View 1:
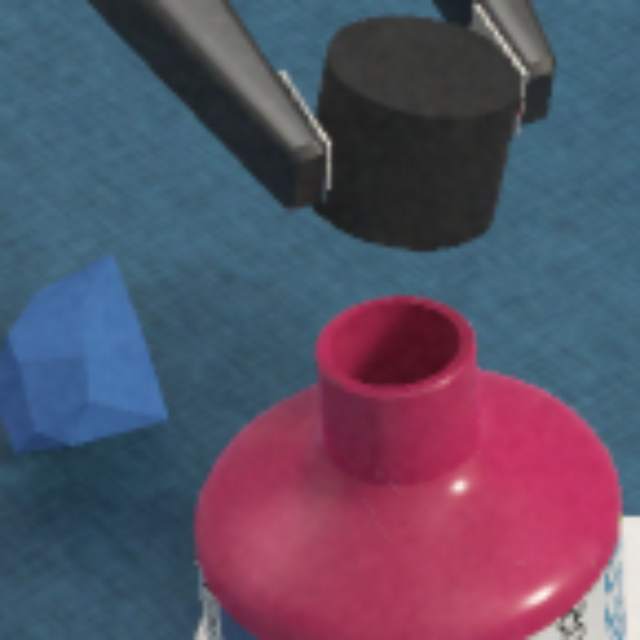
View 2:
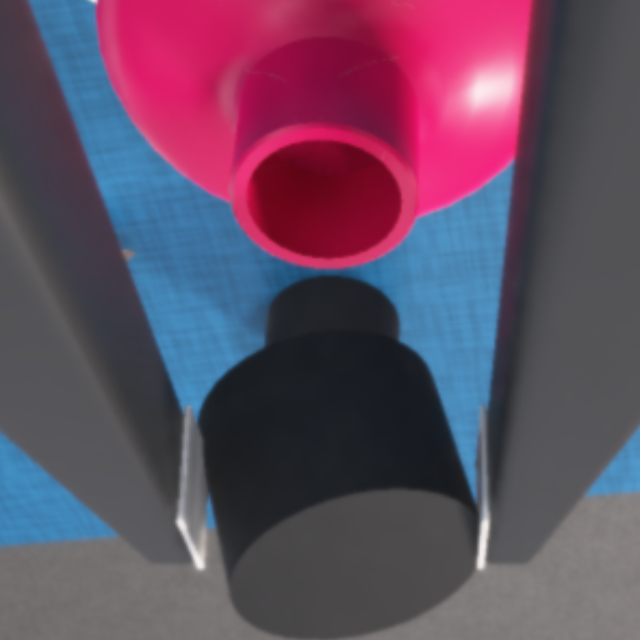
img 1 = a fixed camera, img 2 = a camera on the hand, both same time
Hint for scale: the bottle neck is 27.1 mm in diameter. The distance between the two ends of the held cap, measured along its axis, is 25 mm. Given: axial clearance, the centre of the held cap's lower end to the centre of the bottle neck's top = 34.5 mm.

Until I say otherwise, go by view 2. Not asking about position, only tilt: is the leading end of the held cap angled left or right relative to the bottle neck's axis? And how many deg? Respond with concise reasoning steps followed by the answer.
Leading end at (317, 412)
20 mm back along its center line: (350, 535)
If it were straight, that would be at (310, 536)
The difference has a component of 40.0 px right
At about 8.14 px/mm, that's 40.0 / 8.14 = 4.9 mm
Its back end leans asin(4.9 / 20) = 14° that way, so its leading end points left
=> Left, 14 degrees

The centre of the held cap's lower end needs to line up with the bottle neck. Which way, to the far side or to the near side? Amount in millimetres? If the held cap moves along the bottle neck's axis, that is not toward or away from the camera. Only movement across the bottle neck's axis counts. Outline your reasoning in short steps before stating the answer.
View 2: leading end at (317, 412), bottle neck at (324, 201)
View 1: leading end at (399, 198), bottle neck at (395, 344)
Let g be the gap along the axis, d the offset away from view 2's camera, and s the offset to the right in view 2
s ≈ 0.8 mm
In view 2 it looks 27.1 mm out along the axis: 0.66 g + 0.75 d = 27.1
In view 1 it looks 23.5 mm out along the axis: 0.78 g - 0.6 d + 0.21 s = 23.5
Solving: g = 34.4 mm, d = 5.9 mm
=> Near side, 5.9 mm
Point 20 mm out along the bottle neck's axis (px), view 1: (387, 250)
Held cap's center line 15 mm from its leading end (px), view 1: (414, 119)
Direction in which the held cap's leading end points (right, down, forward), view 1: [-0.21, 0.87, 0.44]
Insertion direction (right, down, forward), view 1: [0.01, 0.84, 0.54]
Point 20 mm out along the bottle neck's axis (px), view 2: (318, 302)
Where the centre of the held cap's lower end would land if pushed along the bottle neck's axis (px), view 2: (327, 232)
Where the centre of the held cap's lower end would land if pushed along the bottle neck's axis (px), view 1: (412, 362)

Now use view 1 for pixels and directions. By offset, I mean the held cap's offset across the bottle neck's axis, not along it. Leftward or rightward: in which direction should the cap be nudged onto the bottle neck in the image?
Leftward

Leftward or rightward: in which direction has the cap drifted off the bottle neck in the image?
Rightward

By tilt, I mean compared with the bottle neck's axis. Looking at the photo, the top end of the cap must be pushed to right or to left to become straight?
left

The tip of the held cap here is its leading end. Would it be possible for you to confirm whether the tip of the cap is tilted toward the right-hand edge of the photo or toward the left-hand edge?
It is tilted toward the left-hand edge.
